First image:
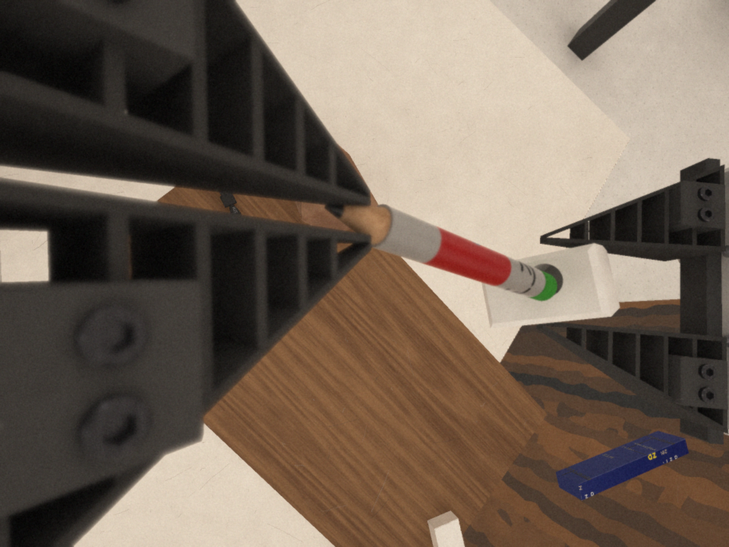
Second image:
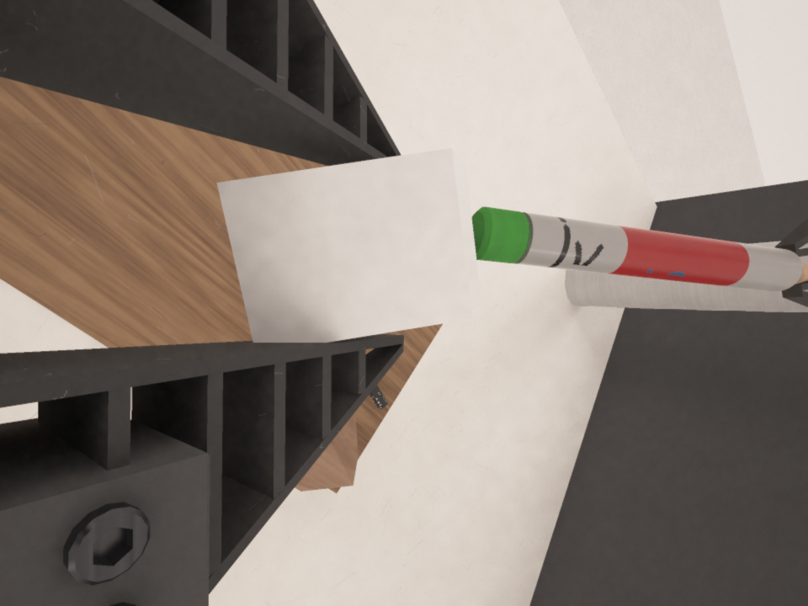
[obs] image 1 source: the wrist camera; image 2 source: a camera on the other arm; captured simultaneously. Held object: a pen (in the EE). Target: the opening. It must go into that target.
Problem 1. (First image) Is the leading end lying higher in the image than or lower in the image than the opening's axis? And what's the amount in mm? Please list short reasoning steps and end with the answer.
Leading end at [543, 287], opening at [544, 280]
Gap along the axis ≈ 3.9 mm
Pushed straight in, it lands at [546, 286]
Its miss has a component of 6.3 px toward the bottom of the picture
Scale that way ≈ 2.71 px/mm
Offset = 6.3 / 2.71 = 2.3 mm
Final answer: Lower, 2.3 mm
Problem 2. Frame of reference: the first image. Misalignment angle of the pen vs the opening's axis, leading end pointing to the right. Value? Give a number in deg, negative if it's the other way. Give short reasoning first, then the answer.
Leading end at [543, 287]
50 mm back along its center line: [457, 255]
If it were straight, that would be at [494, 297]
The difference has a component of 41.3 px to the left
At about 3.62 px/mm, that's 41.3 / 3.62 = 11.4 mm
Its tail end leans asin(11.4 / 50) = 13° that way, so its leading end points to the right
Final answer: 13
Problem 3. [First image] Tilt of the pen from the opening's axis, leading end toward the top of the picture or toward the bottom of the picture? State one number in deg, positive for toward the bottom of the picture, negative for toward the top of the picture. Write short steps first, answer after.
Leading end at [543, 287]
50 mm back along its center line: [457, 255]
If it were straight, that would be at [494, 297]
The difference has a component of 40.7 px toward the top of the picture
At about 3.74 px/mm, that's 40.7 / 3.74 = 10.9 mm
Its tail end leans asin(10.9 / 50) = 13° that way, so its leading end points toward the bottom of the picture
Final answer: 13
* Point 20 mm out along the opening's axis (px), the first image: [529, 282]
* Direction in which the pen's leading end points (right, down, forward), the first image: [0.77, 0.20, 0.60]
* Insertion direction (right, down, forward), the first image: [0.63, -0.02, 0.78]
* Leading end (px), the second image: [475, 232]
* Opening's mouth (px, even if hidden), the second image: [457, 248]
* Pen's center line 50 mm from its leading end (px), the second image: [680, 258]
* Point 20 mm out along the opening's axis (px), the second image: [557, 232]
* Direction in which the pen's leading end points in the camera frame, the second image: [-0.96, -0.07, -0.26]
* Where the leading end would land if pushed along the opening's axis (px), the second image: [455, 235]
